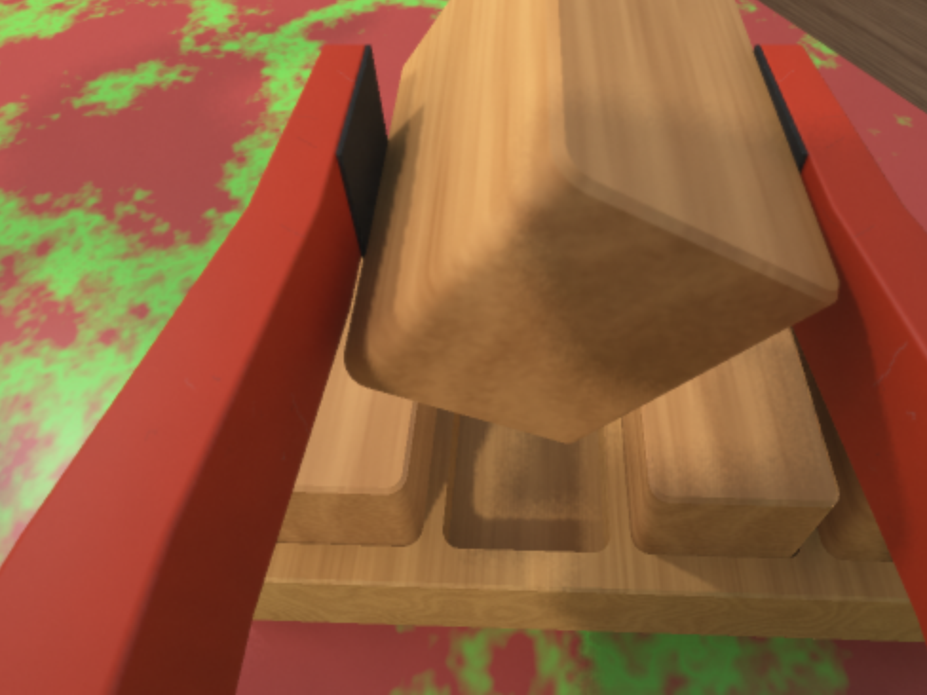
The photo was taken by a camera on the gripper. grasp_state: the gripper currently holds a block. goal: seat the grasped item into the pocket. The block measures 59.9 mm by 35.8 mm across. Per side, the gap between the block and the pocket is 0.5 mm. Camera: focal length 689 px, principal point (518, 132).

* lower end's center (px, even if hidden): (480, 229)
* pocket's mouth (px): (528, 412)
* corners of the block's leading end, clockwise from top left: (406, 64), (561, 140), (575, 442), (343, 377)
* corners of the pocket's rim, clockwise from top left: (464, 304), (596, 307), (612, 553), (440, 547)
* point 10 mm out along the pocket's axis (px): (529, 392)
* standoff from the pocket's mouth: 81.5 mm
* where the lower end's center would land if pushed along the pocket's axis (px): (493, 449)
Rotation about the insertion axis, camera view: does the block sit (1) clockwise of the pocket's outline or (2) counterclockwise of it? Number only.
2
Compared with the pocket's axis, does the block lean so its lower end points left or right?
left
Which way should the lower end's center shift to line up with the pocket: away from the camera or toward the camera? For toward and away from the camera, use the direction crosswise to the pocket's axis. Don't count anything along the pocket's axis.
away
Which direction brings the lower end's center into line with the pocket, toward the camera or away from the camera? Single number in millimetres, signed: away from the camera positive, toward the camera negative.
8.9
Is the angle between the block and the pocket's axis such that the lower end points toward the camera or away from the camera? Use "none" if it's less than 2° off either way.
away
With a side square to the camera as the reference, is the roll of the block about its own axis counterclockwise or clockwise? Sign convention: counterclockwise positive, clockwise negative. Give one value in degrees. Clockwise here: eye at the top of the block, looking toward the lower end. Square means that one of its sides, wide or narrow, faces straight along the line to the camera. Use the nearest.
33
